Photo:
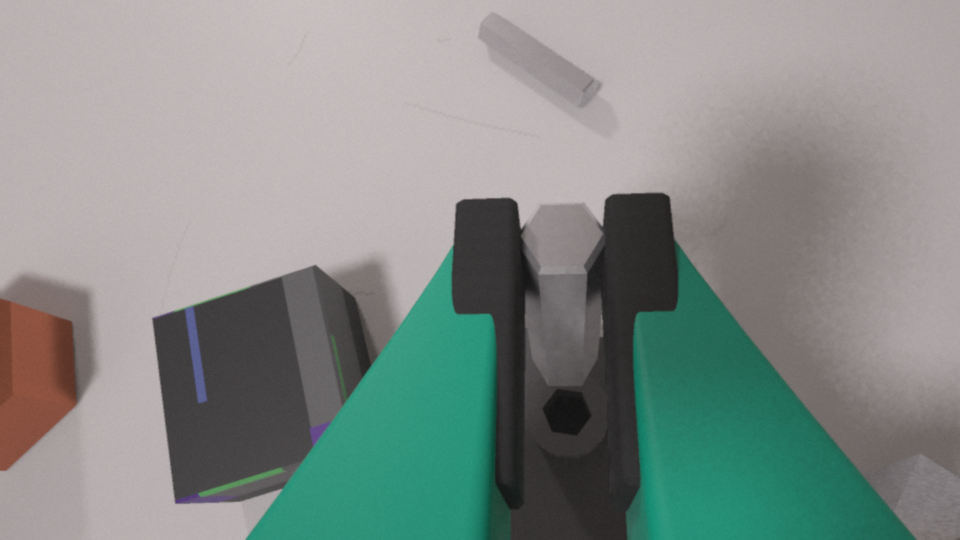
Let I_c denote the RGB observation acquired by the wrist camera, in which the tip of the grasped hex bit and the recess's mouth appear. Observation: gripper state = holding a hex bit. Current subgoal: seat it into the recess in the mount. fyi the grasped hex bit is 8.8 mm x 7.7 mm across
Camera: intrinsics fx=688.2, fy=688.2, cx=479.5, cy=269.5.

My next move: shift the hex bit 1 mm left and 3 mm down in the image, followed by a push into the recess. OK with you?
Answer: Not yet. Tilt the hex bit's rear end 9 degrees down in the image, pivoting on its lower end. Roll it 8 degrees clockwise, as seen from its rear end. Then make that move, and slide it straight in.
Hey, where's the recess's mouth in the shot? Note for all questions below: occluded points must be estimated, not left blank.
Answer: (566, 411)
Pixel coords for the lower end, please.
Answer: (564, 360)
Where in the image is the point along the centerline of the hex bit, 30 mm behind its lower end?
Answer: (562, 257)
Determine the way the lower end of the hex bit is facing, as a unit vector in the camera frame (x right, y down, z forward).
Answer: [0.12, 0.45, 0.88]
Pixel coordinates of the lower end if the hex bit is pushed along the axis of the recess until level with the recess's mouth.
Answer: (570, 395)
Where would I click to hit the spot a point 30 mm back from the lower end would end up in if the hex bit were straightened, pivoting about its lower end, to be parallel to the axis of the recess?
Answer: (555, 304)
